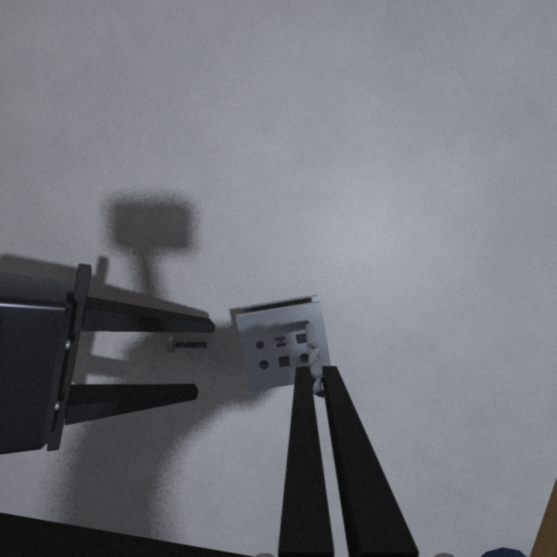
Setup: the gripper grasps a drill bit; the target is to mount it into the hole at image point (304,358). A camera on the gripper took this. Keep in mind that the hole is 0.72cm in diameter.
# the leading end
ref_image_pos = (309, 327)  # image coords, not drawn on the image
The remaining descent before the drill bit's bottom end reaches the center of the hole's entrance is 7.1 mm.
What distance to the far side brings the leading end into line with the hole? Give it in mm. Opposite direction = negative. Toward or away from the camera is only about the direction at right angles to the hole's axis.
22.7
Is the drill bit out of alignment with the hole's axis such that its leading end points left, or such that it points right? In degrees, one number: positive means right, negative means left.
2
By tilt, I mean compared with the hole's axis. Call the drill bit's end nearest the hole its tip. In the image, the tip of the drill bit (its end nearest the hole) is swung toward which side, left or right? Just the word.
right
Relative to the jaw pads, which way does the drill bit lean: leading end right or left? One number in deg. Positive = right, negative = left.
2
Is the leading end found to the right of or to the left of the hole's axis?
Right
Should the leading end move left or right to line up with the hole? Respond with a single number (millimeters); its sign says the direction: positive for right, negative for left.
-7.8
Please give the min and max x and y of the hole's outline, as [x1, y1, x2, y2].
[299, 353, 309, 363]
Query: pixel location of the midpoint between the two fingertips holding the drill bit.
(315, 374)
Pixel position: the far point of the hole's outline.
(305, 363)
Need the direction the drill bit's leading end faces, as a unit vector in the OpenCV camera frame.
[0.06, -0.15, 0.99]
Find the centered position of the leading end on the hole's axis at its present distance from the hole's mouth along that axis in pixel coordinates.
(305, 362)
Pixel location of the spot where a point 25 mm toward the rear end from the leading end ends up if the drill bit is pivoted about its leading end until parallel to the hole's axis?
(313, 340)
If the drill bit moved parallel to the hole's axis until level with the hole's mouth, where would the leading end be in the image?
(309, 324)
